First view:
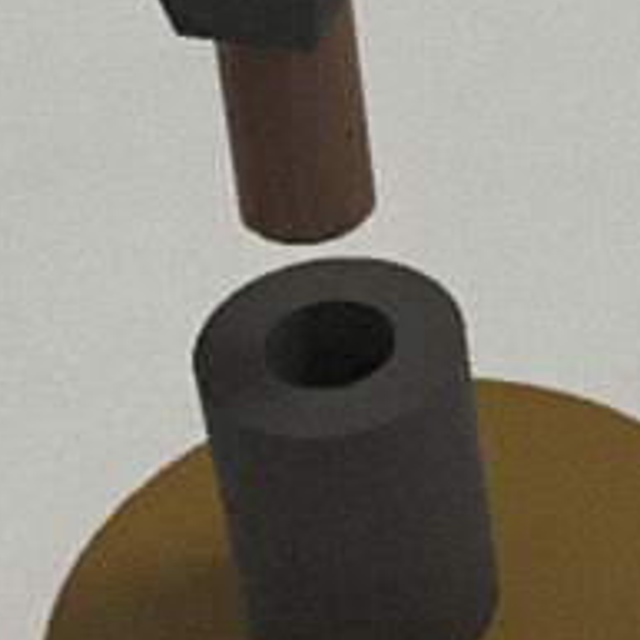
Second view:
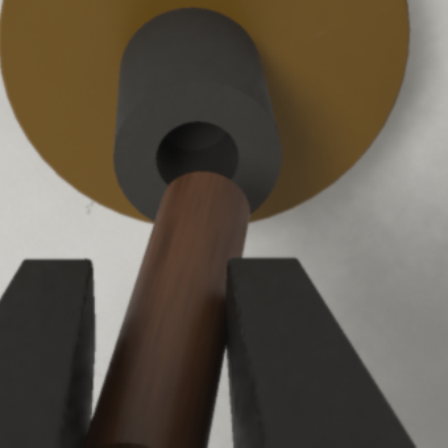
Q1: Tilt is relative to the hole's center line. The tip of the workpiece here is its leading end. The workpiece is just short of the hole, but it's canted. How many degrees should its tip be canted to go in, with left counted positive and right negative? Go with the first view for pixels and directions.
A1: -1.8°

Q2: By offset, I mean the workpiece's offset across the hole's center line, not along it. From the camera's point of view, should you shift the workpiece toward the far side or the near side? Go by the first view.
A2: The far side

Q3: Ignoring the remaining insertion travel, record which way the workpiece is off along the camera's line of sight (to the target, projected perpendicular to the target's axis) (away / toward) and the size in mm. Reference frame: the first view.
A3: Toward, 1 mm

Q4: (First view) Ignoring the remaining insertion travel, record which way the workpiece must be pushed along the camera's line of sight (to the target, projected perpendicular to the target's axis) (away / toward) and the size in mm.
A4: Away, 1 mm

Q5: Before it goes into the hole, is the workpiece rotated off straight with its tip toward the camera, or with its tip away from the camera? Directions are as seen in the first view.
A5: It's rotated with its tip toward the camera.

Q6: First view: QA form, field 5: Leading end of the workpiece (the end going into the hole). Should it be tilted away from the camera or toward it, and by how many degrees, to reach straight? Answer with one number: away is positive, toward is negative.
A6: 10.3°

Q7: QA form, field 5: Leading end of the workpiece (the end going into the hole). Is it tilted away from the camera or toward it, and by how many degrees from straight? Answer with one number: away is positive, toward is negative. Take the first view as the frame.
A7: -10.3°
